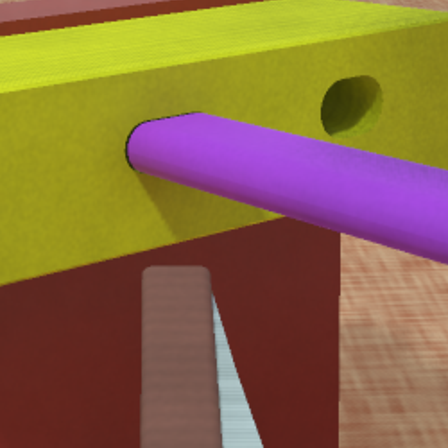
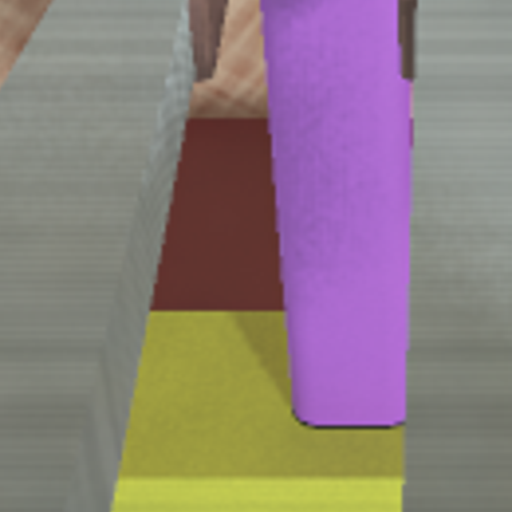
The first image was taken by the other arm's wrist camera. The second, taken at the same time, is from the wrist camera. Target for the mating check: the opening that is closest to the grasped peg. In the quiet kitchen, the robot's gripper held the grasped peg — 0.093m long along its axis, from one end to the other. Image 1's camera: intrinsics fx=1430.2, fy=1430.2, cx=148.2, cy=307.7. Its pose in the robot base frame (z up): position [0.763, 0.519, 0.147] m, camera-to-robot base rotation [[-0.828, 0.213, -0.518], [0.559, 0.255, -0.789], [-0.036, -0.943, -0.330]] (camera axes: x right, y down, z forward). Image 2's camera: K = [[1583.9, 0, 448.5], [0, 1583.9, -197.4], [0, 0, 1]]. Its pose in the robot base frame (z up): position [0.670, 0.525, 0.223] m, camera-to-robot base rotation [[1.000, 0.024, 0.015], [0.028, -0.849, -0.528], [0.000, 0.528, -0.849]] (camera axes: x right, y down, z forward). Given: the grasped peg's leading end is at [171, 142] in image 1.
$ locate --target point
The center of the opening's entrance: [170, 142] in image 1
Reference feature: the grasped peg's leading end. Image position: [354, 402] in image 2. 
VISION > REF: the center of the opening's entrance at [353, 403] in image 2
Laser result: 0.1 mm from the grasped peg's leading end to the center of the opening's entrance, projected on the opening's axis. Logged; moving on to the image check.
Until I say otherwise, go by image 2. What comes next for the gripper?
It's lined up and straight, so push it straight in.
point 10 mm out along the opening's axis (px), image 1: [220, 155]
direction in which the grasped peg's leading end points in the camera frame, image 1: [-0.58, -0.25, 0.77]
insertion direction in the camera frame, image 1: [-0.58, -0.25, 0.77]
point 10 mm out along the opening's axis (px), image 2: [350, 343]
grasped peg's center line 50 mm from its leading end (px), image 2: [337, 64]
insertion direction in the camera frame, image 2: [0.00, 0.85, 0.53]
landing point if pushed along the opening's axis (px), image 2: [354, 403]
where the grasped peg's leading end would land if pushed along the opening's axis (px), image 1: [170, 141]
